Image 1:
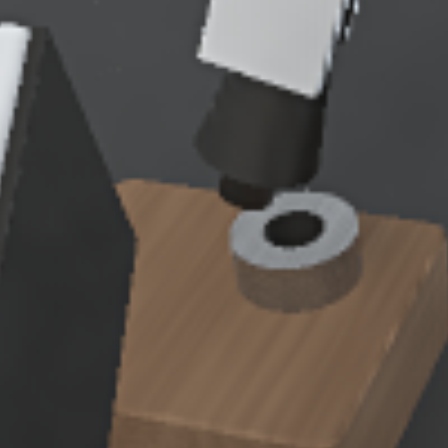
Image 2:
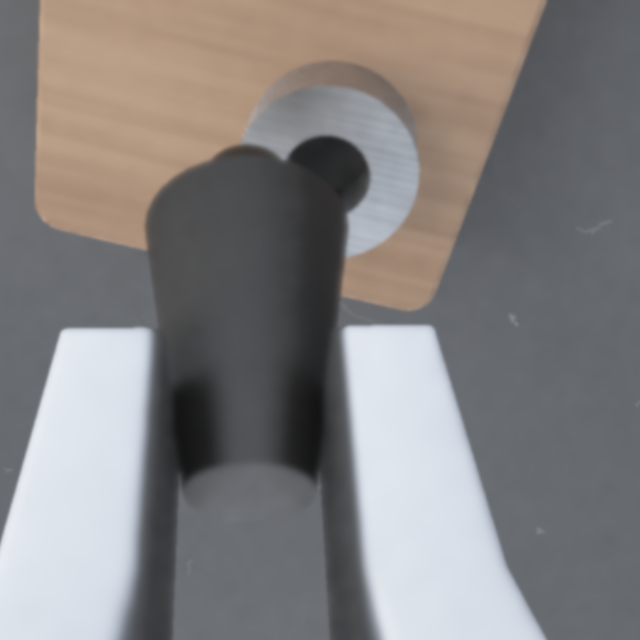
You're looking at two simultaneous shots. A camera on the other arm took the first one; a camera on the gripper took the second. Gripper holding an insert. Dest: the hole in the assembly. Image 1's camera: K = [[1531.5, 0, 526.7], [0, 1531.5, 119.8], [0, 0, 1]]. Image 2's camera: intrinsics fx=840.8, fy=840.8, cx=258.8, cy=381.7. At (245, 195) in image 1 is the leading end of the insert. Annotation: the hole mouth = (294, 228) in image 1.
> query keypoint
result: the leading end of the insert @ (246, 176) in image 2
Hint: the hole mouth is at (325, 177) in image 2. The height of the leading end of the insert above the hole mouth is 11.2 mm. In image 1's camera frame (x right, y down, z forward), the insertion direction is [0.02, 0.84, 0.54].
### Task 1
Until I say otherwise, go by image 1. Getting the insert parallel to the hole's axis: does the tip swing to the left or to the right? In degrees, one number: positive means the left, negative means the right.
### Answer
-21

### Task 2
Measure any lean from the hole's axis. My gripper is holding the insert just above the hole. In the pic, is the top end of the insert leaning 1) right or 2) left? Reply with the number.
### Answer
1

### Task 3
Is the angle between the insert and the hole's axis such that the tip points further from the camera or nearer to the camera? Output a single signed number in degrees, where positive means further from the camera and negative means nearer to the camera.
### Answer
-2

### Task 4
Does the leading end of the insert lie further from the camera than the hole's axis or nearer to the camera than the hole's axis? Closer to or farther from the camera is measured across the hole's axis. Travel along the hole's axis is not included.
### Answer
Nearer

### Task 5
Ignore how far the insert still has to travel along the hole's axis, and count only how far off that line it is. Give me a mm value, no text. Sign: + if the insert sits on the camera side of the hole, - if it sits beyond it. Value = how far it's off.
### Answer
5.4
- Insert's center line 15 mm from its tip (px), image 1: (270, 108)
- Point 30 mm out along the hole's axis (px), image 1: (271, 61)
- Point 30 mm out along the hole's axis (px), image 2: (302, 331)
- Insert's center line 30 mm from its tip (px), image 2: (249, 455)
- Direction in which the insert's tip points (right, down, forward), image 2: [-0.02, -0.83, 0.55]
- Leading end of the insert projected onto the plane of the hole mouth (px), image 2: (261, 133)
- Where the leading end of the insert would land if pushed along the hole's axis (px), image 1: (254, 256)

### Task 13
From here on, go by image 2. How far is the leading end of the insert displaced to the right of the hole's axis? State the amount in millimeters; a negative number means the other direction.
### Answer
-7.8

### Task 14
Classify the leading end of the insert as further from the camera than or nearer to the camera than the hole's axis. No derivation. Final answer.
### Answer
Nearer

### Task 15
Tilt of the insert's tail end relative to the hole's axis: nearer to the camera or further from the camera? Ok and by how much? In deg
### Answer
Further, 18°

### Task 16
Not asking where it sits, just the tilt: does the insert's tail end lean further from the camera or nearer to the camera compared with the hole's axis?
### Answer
Further
